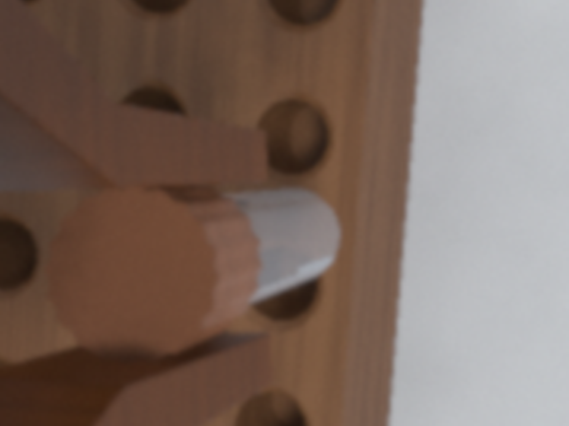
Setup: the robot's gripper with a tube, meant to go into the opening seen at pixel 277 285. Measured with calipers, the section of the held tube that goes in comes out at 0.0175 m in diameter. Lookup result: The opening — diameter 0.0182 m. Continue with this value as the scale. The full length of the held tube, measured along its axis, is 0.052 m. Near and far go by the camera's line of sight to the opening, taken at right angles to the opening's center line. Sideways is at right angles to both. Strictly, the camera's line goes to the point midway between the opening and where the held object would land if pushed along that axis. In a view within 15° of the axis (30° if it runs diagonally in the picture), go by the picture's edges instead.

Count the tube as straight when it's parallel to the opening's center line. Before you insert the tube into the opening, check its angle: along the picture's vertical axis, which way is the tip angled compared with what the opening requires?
Down
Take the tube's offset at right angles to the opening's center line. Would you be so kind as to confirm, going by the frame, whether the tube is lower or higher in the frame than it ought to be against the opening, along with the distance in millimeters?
Higher, 8.6 mm
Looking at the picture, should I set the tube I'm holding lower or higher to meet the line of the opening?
lower
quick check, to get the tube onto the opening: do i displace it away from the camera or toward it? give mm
away from the camera, 23.1 mm
